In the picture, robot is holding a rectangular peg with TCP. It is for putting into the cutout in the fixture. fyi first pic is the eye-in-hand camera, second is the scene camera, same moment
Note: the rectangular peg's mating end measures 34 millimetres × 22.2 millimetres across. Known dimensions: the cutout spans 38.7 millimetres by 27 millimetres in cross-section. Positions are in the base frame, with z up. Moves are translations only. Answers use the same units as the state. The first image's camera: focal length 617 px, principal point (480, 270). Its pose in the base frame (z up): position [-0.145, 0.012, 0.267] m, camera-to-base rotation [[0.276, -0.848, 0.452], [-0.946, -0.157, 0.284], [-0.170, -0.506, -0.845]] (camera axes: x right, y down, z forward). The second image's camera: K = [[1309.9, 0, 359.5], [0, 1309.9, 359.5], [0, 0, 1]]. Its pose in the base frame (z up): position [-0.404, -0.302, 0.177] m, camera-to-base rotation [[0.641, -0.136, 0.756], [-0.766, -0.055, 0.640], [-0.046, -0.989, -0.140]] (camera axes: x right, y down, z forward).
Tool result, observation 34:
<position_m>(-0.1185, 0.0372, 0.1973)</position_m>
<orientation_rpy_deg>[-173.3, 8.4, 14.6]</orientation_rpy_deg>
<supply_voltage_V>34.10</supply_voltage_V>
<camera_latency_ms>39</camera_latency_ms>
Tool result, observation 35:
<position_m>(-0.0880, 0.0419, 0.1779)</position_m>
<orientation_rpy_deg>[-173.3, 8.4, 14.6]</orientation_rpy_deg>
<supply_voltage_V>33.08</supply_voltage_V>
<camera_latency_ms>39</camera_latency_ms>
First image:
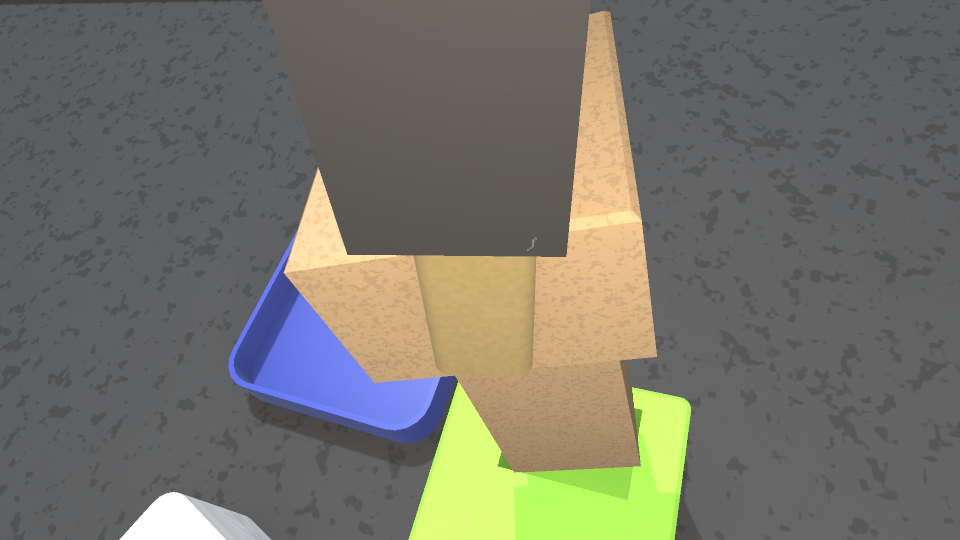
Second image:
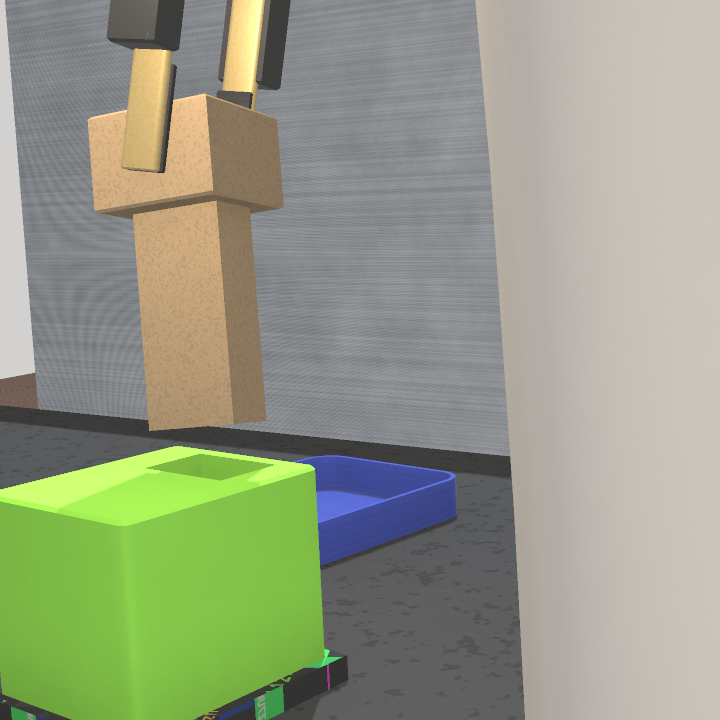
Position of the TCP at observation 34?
(-0.1185, 0.0372, 0.1973)
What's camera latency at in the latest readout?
39 ms
